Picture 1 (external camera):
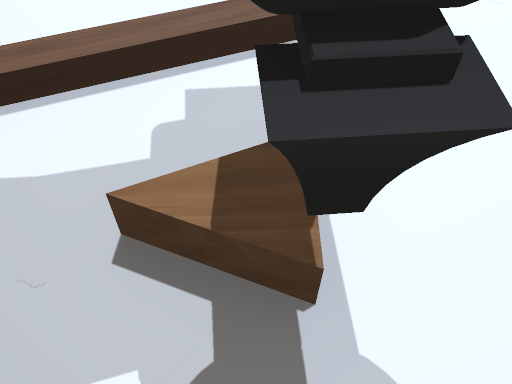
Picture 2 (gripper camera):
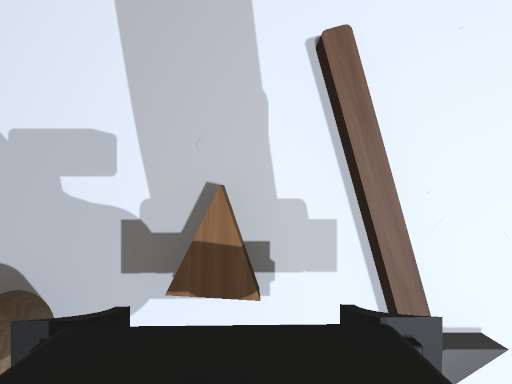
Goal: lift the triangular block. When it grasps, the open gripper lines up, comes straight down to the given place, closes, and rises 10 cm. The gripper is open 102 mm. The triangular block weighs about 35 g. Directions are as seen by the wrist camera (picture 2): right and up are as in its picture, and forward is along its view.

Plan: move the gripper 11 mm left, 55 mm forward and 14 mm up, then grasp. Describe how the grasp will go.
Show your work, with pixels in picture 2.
Open fingertips: (149, 263) and (301, 262)
Their height above the table: 15 mm
Way in: clear.
The fingers overlap it by 11 mm from their tips.
Width at the pads: 50 mm
Once gripped, the pads press on it about 25° from head-on.
Weight: about 35 g
Center of mass: (217, 255), 4 mm horizontally from the middle of where it's gripped
The pads can hold that.
Answer: It's held firmly, and lifts cleanly.
